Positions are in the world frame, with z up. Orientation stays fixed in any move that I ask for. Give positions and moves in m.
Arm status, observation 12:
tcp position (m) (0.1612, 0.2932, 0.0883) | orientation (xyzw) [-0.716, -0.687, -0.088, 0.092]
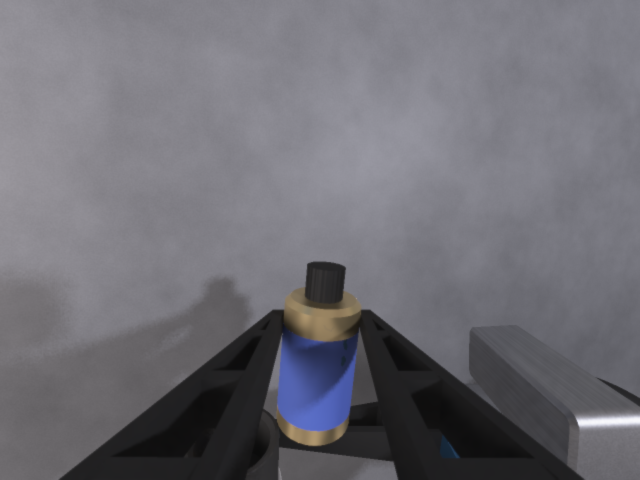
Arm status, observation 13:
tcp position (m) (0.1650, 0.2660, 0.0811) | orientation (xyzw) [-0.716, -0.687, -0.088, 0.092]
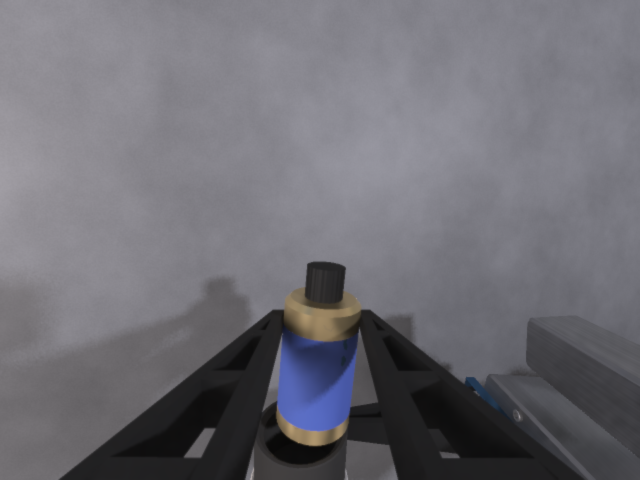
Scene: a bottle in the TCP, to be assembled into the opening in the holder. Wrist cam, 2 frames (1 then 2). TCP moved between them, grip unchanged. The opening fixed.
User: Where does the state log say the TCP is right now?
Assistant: (0.1650, 0.2660, 0.0811)
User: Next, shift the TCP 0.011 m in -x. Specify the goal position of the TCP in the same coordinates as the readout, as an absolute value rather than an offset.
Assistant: (0.1540, 0.2660, 0.0811)
